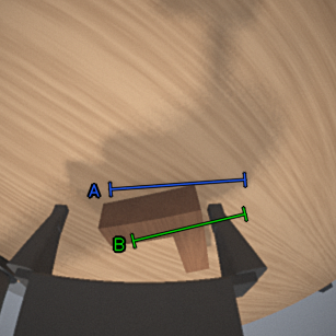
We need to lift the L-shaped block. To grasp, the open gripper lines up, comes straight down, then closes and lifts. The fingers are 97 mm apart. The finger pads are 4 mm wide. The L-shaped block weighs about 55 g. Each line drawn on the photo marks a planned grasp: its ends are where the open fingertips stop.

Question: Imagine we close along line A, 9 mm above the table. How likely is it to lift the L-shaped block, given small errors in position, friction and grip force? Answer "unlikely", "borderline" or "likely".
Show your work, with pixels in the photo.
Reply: Open fingertips: [110, 189] and [244, 179]
Way in: clear.
Between the pads: nothing. They close 6 mm to the side of it.
Answer: unlikely
